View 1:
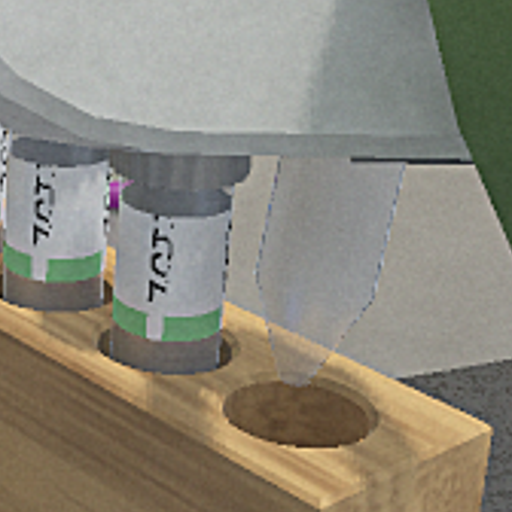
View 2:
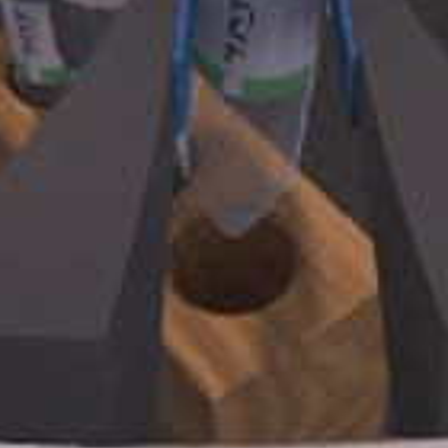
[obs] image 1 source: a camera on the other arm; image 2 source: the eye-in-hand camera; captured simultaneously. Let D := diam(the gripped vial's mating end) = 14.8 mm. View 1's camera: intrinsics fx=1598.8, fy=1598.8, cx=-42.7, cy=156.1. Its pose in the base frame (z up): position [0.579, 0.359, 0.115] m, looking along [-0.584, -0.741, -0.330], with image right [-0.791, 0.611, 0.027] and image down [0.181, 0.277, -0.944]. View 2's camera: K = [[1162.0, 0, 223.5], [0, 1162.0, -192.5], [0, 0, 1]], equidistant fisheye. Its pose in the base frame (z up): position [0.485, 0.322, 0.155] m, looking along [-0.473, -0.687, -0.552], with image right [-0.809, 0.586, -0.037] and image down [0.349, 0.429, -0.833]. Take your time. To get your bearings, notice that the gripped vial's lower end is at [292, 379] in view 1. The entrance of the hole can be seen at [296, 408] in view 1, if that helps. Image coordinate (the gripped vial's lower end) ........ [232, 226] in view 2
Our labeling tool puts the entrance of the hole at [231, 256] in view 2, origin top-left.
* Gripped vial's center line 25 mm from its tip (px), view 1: [333, 197]
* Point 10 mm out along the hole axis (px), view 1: [304, 335]
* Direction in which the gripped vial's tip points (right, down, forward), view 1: [-0.13, 0.94, 0.32]
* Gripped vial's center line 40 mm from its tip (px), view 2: [258, 21]
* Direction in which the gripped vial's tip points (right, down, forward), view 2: [-0.07, 0.83, 0.55]
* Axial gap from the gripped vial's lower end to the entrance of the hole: 2.0 mm
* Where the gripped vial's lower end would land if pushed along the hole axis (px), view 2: [232, 234]
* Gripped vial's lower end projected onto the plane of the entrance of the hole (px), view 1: [291, 393]

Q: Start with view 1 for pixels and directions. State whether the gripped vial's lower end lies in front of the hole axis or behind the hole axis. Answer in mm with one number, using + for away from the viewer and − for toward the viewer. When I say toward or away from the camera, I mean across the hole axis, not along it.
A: 3.8

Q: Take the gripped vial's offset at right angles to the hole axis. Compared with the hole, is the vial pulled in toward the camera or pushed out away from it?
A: Pushed out

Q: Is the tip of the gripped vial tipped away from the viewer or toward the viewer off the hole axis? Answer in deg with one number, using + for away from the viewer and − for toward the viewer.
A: -2

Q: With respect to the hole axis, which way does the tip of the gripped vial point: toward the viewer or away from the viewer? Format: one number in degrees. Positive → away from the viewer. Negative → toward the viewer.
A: -2

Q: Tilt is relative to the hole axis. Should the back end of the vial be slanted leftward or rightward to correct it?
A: It should be slanted leftward.

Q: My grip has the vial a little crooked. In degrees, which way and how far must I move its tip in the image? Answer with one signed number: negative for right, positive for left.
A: -6°
